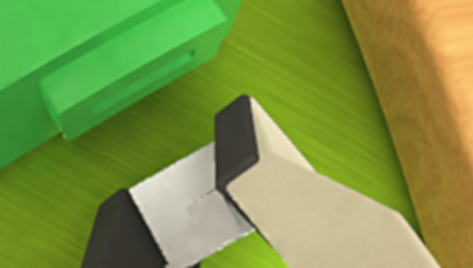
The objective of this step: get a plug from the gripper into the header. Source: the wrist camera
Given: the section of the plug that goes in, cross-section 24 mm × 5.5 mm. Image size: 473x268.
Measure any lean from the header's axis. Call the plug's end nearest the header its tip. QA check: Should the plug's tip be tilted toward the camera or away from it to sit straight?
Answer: The tip should be tilted 4° toward the camera.
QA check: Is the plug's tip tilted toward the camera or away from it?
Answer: The tip is tilted 4° away from the camera.
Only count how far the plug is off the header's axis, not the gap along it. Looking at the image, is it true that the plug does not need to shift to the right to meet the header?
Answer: No
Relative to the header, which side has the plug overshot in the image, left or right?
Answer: Left
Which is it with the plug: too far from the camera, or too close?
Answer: Too far from the camera, 3 mm.
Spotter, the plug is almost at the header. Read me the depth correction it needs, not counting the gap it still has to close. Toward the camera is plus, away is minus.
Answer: +3 mm
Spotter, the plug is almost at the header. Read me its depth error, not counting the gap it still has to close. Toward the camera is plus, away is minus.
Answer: -3 mm
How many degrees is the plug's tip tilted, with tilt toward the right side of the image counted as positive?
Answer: 4°
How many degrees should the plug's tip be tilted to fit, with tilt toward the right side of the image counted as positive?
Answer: -4°
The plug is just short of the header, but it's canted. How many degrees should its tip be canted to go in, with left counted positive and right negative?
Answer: +4°
